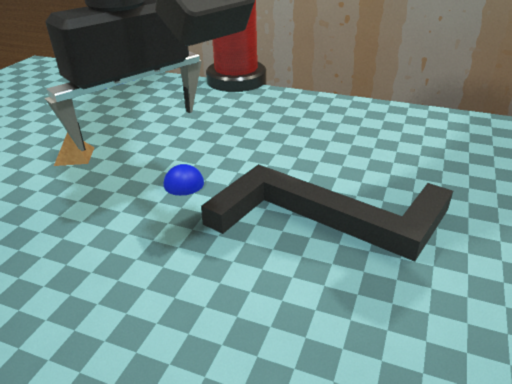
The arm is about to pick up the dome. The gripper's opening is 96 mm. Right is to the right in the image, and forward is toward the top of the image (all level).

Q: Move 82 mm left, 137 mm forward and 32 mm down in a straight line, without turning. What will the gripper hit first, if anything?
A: Nothing
